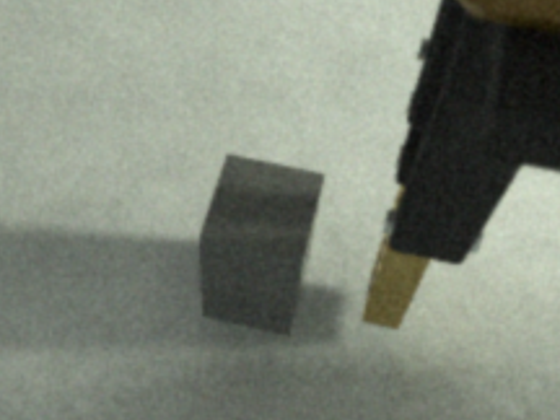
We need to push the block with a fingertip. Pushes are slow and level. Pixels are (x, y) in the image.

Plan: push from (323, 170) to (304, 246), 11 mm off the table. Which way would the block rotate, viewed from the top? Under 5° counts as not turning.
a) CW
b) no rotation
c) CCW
a
